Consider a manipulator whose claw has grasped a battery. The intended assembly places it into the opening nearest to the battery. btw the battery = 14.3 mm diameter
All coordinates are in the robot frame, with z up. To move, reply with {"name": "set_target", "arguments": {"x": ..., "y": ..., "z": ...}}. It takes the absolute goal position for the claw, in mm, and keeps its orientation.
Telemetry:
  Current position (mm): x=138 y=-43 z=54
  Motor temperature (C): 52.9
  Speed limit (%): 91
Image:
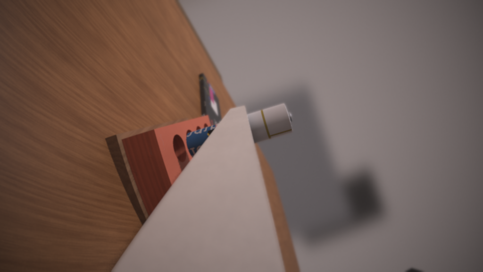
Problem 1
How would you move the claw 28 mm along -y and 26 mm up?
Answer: {"name": "set_target", "arguments": {"x": 138, "y": -71, "z": 80}}
